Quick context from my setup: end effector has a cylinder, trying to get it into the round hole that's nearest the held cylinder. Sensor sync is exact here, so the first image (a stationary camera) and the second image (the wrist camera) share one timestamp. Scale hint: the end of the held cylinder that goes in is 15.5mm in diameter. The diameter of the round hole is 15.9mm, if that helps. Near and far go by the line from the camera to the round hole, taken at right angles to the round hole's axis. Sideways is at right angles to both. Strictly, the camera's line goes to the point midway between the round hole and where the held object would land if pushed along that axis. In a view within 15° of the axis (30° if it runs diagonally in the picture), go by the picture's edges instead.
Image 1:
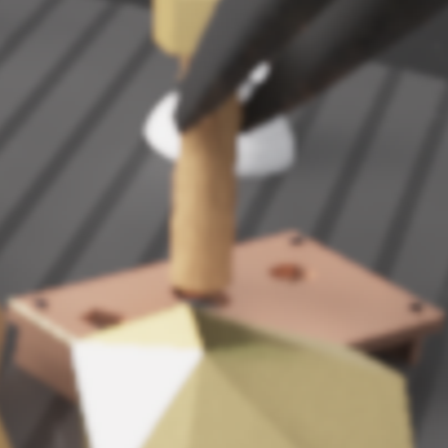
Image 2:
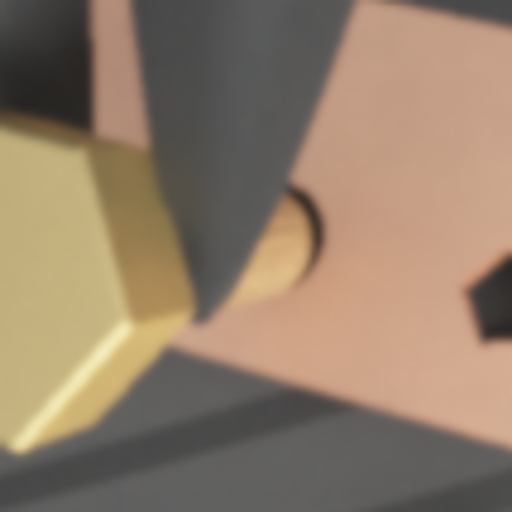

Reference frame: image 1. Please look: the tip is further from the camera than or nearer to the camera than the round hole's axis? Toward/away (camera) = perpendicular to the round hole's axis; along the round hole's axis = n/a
further

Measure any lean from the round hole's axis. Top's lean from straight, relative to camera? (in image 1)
4° away from the camera.

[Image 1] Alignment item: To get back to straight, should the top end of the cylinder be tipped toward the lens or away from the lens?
The top end should be tipped 4° toward the lens.

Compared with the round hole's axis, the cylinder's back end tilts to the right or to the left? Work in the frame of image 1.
left

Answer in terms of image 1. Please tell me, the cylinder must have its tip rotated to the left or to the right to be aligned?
To the left.
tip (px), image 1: (201, 280)
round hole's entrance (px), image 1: (201, 296)
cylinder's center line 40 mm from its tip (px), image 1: (209, 133)
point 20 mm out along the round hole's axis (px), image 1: (216, 226)
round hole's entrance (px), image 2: (270, 235)
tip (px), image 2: (254, 240)
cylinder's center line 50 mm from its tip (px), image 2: (108, 260)
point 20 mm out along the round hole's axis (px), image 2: (222, 215)
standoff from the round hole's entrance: 3.6 mm
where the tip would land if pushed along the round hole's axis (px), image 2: (262, 244)
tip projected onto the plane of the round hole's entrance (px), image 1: (198, 293)
